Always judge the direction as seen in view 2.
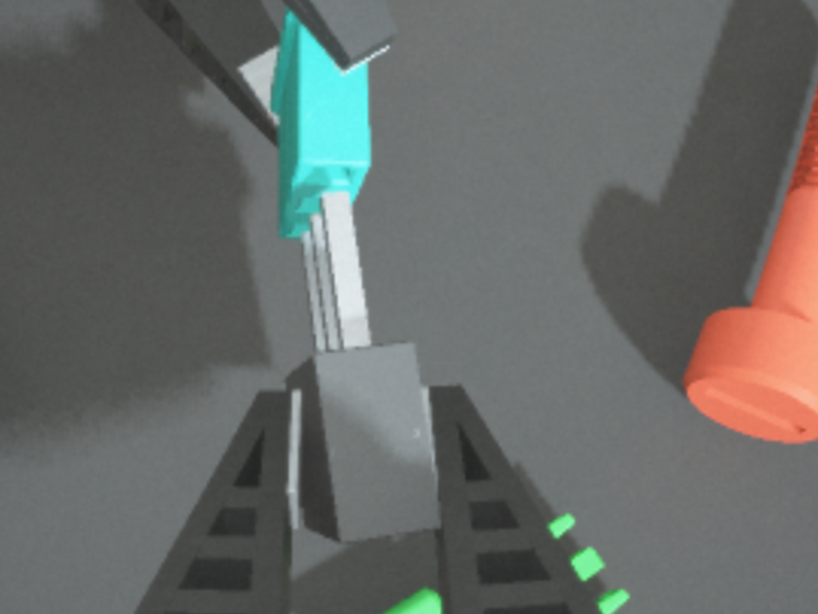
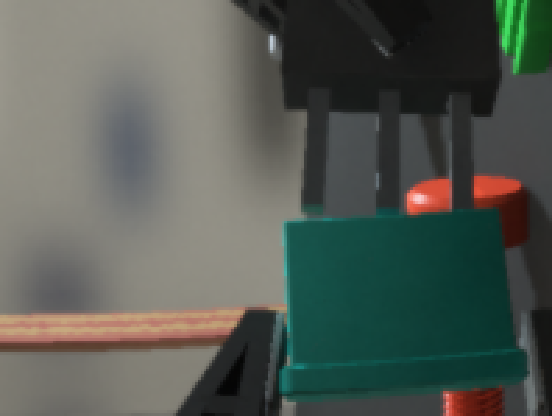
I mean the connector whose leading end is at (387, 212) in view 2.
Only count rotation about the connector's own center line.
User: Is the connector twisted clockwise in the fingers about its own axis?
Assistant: No
